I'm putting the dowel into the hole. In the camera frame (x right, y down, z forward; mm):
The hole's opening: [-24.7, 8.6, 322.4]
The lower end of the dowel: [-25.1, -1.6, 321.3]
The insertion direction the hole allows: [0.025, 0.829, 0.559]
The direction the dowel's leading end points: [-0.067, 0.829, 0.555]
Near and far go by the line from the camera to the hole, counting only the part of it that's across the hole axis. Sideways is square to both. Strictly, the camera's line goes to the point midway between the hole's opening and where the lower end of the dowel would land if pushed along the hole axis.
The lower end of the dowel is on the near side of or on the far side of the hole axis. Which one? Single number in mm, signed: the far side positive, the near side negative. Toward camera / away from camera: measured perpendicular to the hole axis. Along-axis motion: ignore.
+4.7

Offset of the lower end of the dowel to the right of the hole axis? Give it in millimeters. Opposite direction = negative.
+0.3

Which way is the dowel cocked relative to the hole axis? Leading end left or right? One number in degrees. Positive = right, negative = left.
-5
